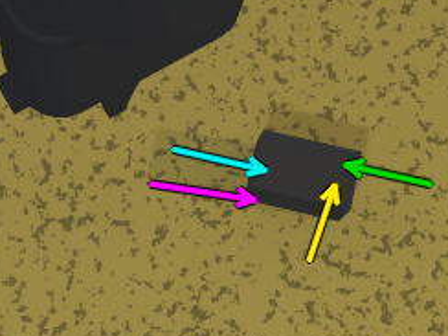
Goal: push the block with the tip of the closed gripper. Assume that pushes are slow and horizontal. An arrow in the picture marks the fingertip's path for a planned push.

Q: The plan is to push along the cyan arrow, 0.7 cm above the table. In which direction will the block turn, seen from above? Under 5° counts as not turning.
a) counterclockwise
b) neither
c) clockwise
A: b
